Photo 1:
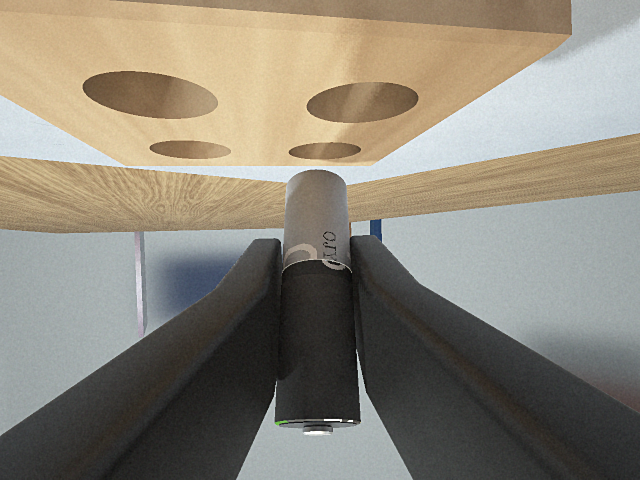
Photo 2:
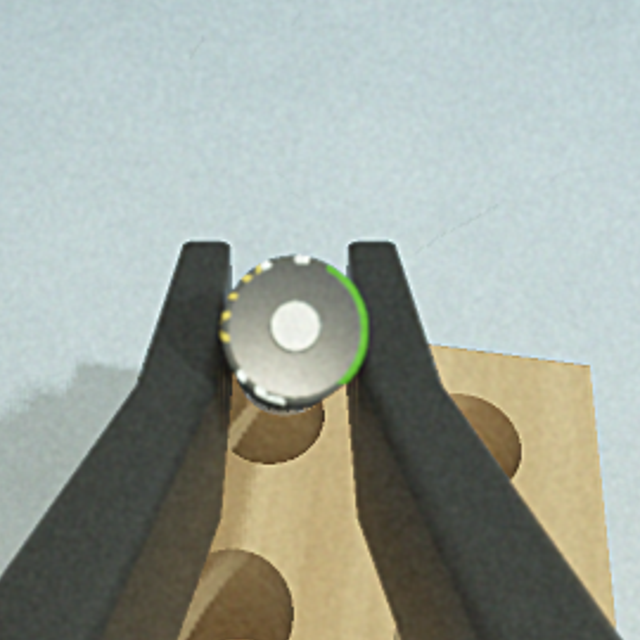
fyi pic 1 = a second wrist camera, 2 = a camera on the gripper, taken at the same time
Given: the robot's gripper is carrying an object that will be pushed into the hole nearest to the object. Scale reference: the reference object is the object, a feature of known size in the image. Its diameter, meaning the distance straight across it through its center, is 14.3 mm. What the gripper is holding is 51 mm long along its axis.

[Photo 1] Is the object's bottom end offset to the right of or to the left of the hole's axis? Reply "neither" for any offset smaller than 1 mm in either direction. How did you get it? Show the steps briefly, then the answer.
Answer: Tip at (316, 188), hole at (324, 151)
Gap along the axis ≈ 7.9 mm
Pushed straight in, it lands at (315, 155)
Its miss has a component of 9.6 px to the left
Scale that way ≈ 4.32 px/mm
Offset = 9.6 / 4.32 = 2.2 mm
=> left
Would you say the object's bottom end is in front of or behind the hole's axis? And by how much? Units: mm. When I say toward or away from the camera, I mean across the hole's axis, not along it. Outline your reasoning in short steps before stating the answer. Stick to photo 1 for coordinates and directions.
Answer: Photo 1: tip at (316, 188), hole at (324, 151)
Photo 2: tip at (284, 364), hole at (269, 413)
Let g be the gap along the axis, d the offset away from photo 1's camera, and s the offset to the right in photo 1
s ≈ -2.2 mm
In photo 1 it looks 8.4 mm out along the axis: 0.97 g + 0.23 d = 8.4
In photo 2 it looks 6.8 mm out along the axis: 0.54 g + 0.84 d + 0.01 s = 6.8
Solving: g = 7.9 mm, d = 3.0 mm
=> behind, 3.0 mm
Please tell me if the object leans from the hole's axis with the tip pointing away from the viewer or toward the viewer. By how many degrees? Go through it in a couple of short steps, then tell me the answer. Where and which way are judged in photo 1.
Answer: If it were straight, the object would be seen about 82° from end-on
It's seen about 51° from end-on
Its back end leans 82 - 51 = 31° toward the viewer, so its tip points away from the viewer
=> away, 31°
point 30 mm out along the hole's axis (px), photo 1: (329, 283)
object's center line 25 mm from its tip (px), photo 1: (316, 286)
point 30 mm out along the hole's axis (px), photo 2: (266, 282)
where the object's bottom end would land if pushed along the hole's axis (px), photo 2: (284, 396)
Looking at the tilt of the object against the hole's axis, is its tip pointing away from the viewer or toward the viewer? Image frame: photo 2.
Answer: away
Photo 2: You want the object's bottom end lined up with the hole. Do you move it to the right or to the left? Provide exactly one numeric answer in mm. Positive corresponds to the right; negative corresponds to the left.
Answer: -2.2
